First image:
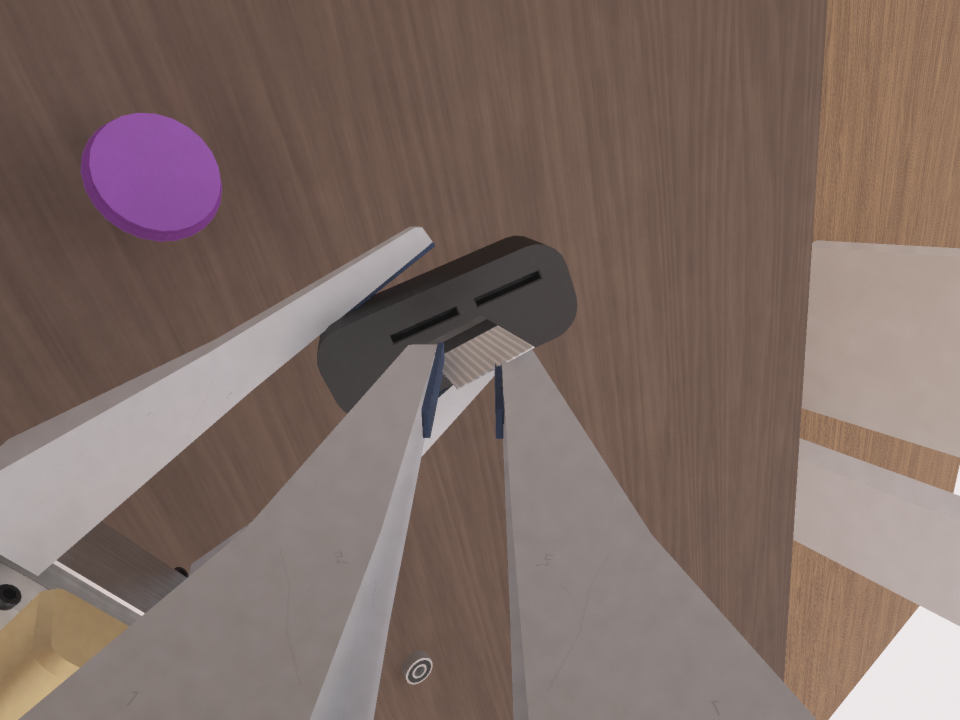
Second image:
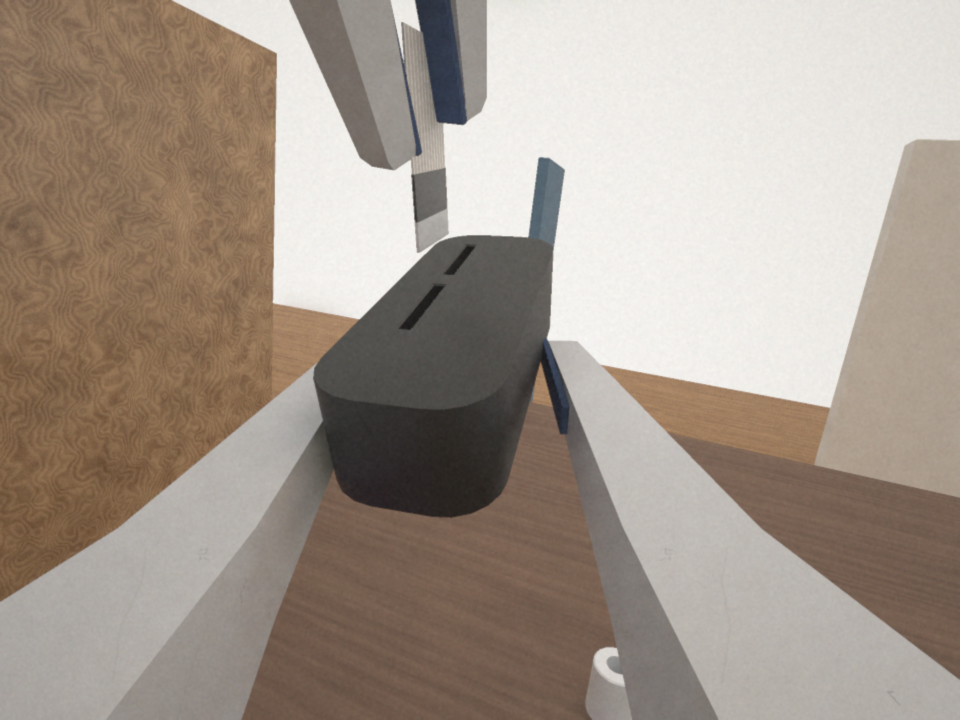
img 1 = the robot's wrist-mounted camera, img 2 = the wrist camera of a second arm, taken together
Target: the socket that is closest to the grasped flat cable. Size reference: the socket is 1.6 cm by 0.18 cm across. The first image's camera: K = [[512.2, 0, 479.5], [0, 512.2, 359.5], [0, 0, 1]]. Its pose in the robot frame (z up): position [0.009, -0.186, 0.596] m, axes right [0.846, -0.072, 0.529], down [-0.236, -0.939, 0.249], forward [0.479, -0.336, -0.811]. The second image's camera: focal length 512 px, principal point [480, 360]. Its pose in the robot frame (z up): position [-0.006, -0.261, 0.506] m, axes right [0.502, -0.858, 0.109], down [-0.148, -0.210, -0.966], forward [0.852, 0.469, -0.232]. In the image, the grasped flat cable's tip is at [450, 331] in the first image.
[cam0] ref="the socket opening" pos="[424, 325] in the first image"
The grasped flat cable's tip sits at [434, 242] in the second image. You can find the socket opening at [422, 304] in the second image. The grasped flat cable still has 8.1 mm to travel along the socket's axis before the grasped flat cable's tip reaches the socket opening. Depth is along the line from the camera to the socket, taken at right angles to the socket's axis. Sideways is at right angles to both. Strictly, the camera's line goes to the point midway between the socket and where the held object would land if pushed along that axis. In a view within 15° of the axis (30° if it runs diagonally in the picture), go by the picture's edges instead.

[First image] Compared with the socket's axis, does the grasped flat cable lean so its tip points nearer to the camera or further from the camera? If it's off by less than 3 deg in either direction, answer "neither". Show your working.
Tip at [450, 331]
20 mm back along its center line: [482, 357]
If it were straight, that would be at [471, 365]
The difference has a component of 1.2 px nearer to the camera
At about 5.21 px/mm, that's 1.2 / 5.21 = 0.2 mm
Its back end leans asin(0.2 / 20) = 1° that way, so its tip points further from the camera
=> neither
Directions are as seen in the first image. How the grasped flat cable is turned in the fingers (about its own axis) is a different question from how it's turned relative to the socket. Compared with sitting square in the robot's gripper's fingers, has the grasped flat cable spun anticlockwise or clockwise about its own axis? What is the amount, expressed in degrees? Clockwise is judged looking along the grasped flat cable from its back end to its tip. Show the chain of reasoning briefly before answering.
Across its tip, its midline runs from [420, 347] to [480, 316]
Square in the fingers, that would run from [417, 334] to [482, 329]
So it's rolled about 23° anticlockwise
=> Anticlockwise, 23 deg
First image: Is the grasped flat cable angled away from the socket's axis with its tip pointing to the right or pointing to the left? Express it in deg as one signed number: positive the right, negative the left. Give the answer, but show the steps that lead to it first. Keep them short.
Tip at [450, 331]
20 mm back along its center line: [482, 357]
If it were straight, that would be at [471, 365]
The difference has a component of 13.7 px to the right
At about 5.71 px/mm, that's 13.7 / 5.71 = 2.4 mm
Its back end leans asin(2.4 / 20) = 7° that way, so its tip points to the left
=> -7
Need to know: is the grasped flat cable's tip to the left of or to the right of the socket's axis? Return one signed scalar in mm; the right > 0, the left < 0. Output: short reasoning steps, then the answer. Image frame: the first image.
Tip at [450, 331], socket at [424, 325]
Gap along the axis ≈ 8.1 mm
Pushed straight in, it lands at [444, 321]
Its miss has a component of 19.1 px to the right
Scale that way ≈ 4.47 px/mm
Offset = 19.1 / 4.47 = 4.3 mm
=> 4.3
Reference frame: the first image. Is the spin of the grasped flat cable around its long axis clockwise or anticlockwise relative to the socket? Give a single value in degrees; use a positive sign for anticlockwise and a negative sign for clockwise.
1
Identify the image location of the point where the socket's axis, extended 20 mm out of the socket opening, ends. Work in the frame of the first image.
[439, 355]
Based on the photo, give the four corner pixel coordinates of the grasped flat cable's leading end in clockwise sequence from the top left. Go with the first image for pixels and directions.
[420, 346], [479, 315], [480, 317], [421, 348]
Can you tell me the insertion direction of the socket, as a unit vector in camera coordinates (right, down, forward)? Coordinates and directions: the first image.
[-0.23, -0.34, 0.91]
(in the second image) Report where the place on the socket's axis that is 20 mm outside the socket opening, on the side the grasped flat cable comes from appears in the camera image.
[409, 162]
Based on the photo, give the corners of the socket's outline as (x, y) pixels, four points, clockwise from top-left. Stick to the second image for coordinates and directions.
[433, 283], [444, 284], [409, 328], [397, 327]
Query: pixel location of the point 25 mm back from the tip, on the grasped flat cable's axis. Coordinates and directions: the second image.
[422, 46]
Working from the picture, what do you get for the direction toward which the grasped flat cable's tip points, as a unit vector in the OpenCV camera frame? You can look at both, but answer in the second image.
[0.02, 0.92, 0.40]
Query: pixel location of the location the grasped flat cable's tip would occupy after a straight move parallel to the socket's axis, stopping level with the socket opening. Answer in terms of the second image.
[437, 293]
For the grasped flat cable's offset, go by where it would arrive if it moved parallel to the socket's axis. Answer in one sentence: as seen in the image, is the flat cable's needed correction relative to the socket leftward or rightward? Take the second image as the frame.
Its needed correction is leftward.
